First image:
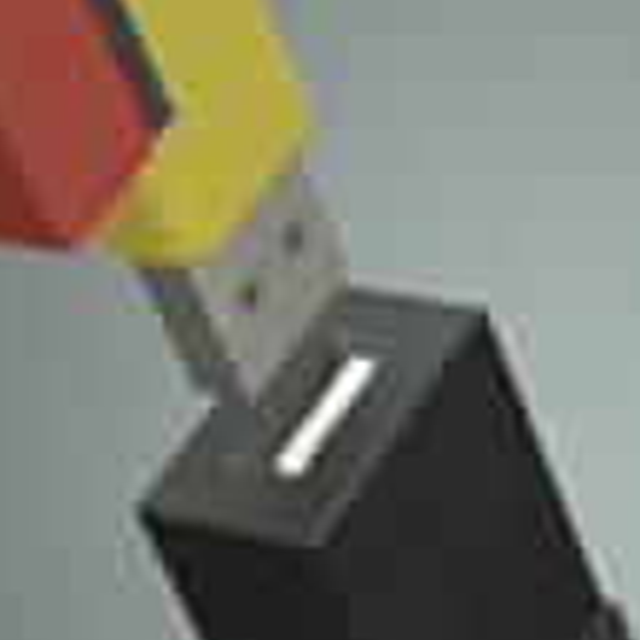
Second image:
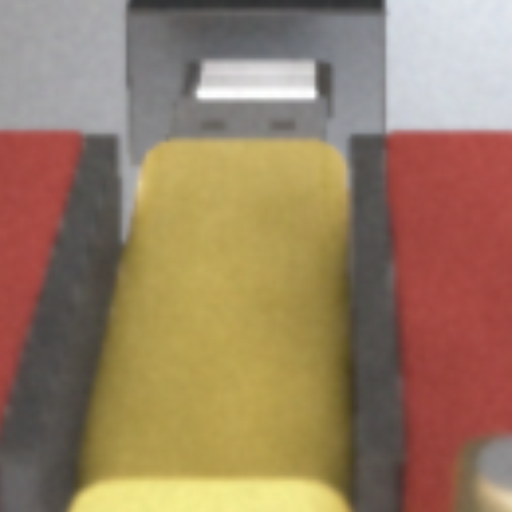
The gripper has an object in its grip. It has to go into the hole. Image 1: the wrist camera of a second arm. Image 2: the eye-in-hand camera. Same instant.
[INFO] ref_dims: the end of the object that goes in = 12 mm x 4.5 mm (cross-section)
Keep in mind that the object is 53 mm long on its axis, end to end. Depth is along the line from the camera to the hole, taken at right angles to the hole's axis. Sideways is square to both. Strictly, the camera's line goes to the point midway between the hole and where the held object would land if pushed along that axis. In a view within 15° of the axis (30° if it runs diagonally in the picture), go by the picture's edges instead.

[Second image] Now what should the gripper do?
It's lined up and straight, so slide it straight in.
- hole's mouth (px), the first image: (309, 403)
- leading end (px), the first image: (273, 332)
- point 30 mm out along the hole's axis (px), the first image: (136, 24)
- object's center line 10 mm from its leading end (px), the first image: (217, 208)
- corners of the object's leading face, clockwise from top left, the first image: (293, 261), (352, 271), (252, 404), (193, 393)
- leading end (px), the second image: (251, 121)
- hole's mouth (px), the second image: (256, 91)
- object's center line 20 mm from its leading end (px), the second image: (239, 242)
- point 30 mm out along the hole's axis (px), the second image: (240, 269)
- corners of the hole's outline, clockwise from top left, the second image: (178, 62), (333, 62), (333, 120), (180, 120)
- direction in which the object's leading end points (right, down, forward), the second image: [0.00, -0.26, 0.97]
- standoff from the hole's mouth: 6.2 mm
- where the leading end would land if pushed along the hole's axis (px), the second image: (254, 90)
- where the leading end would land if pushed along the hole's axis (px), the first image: (307, 405)
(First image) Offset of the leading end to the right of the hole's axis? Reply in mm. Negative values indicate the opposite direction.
-0.2
